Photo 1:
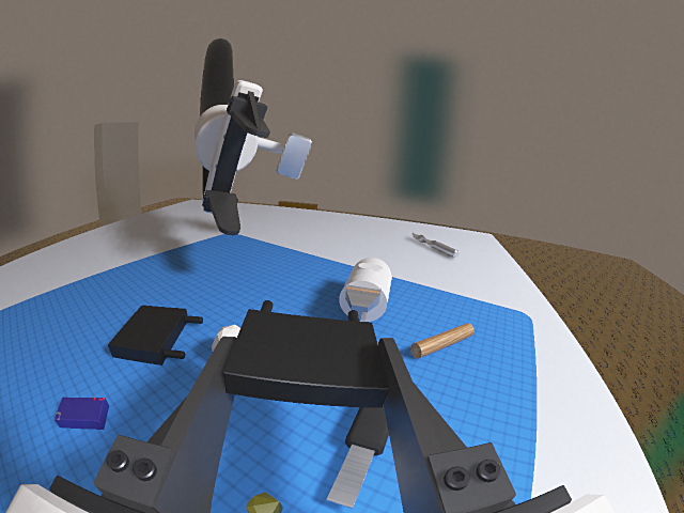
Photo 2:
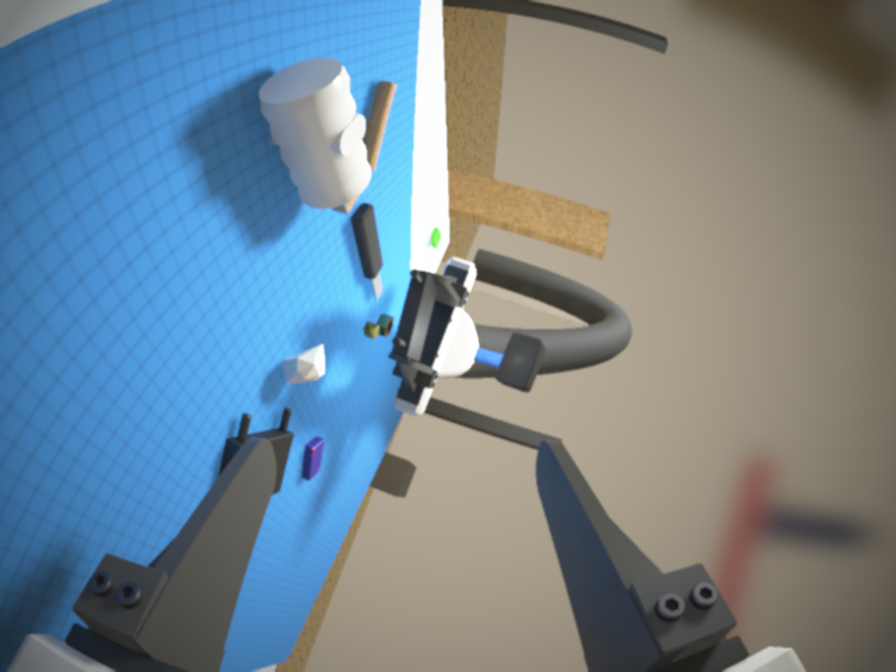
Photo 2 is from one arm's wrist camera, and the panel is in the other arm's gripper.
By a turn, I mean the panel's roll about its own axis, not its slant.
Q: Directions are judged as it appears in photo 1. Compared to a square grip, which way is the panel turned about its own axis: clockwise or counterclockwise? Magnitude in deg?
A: 7.2° clockwise

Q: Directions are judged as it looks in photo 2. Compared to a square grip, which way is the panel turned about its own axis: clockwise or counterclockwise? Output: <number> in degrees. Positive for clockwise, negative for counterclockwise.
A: -7.2

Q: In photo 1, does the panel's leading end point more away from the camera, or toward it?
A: away

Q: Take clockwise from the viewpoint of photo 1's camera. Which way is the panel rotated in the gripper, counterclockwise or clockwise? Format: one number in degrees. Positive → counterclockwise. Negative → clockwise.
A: -7.2
